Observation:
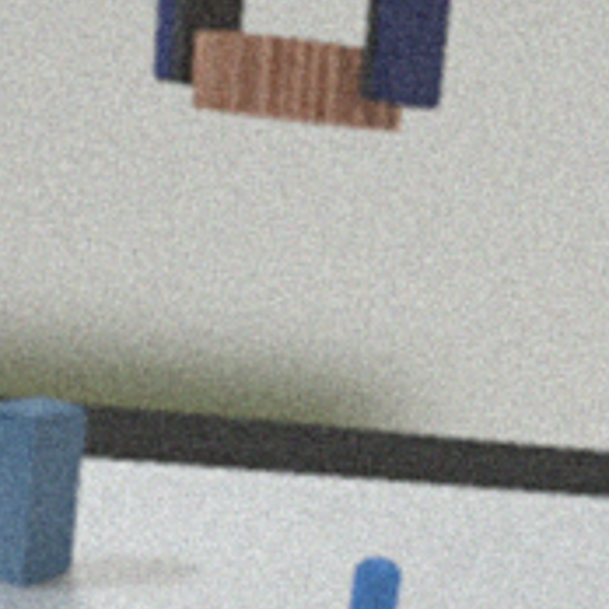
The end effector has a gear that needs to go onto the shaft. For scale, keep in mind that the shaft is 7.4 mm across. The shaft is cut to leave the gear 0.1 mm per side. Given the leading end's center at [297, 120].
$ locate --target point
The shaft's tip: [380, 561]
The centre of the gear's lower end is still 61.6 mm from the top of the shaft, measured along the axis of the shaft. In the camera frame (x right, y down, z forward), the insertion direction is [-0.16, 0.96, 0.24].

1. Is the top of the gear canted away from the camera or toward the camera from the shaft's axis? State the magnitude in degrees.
away, 2°
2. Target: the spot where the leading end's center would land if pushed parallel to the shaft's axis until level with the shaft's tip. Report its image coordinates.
[250, 504]
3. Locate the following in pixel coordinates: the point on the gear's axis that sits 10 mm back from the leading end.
[302, 52]
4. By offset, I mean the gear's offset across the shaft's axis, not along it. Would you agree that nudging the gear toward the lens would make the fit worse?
No
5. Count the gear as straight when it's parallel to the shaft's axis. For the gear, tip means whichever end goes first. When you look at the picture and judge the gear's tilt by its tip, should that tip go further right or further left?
The tip should go further left.
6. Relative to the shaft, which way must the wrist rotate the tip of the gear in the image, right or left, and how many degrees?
Left, 3 degrees
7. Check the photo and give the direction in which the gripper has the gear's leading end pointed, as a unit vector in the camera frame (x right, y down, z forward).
[-0.11, 0.97, 0.22]
